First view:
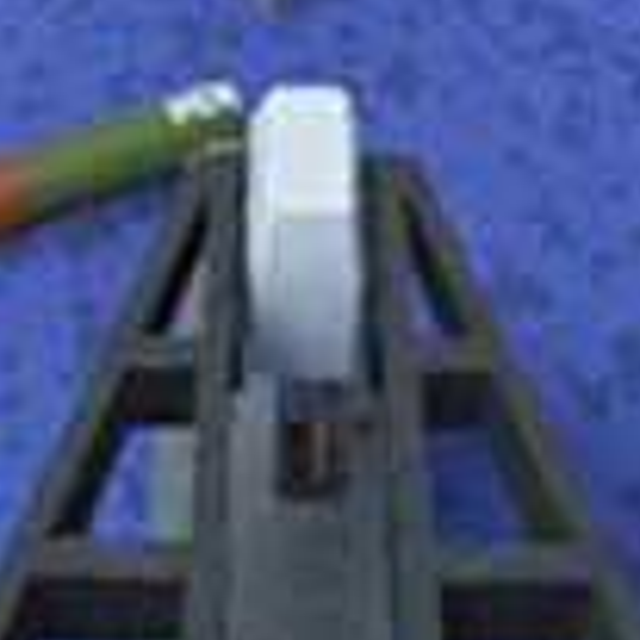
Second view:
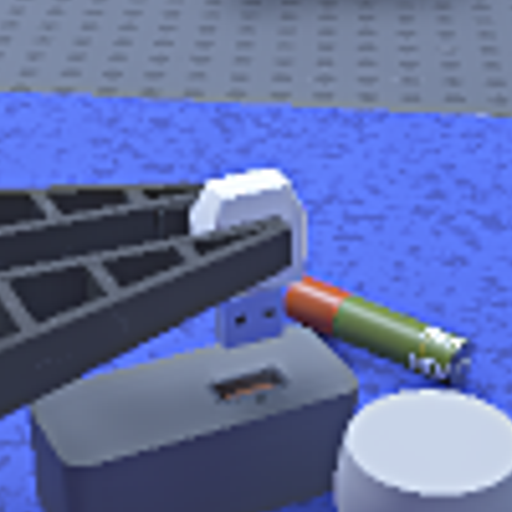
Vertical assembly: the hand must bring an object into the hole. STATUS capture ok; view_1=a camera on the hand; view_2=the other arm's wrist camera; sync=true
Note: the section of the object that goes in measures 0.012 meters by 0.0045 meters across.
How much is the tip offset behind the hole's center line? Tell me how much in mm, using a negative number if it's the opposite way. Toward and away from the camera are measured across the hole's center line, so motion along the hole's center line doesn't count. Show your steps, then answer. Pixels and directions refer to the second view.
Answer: The second view: tip at (249, 337), hole at (248, 384)
The first view: tip at (300, 363), hole at (311, 427)
Let g be the gap along the axis, d the offset away from the second view's camera, and s the offset to the right in the second view
s ≈ 0.3 mm
In the second view it looks 8.6 mm out along the axis: 0.83 g + 0.56 d = 8.6
In the first view it looks -1.4 mm across the axis (right is positive): -0.93 d + 0.37 s = -1.4
Solving: g = 9.3 mm, d = 1.6 mm
Final answer: 1.6
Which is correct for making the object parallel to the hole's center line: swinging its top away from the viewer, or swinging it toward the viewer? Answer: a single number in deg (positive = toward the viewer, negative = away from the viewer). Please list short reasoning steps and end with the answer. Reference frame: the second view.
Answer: Tip at (249, 337)
30 mm back along its center line: (248, 190)
If it were straight, that would be at (248, 190)
The difference has a component of 0.0 px away from the viewer
At about 2.65 px/mm, that's 0.0 / 2.65 = 0.0 mm
Its top leans asin(0.0 / 30) = 0° that way
Final answer: 0
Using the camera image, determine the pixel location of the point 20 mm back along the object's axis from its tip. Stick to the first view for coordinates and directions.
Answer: (304, 232)
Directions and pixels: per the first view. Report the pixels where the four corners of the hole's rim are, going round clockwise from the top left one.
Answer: (286, 368), (334, 368), (338, 492), (285, 491)
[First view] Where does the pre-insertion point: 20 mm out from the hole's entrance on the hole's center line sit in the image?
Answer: (316, 306)
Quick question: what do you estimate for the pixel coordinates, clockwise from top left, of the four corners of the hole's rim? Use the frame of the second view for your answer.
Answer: (211, 386), (273, 369), (285, 383), (223, 400)
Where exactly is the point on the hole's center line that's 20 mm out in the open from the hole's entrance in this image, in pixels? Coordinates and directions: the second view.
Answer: (247, 291)
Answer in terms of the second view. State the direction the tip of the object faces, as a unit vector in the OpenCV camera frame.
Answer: [-0.01, 0.84, 0.55]
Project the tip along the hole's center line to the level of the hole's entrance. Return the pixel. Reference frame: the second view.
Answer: (250, 380)
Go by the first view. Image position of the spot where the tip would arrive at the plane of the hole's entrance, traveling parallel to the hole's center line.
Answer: (298, 418)
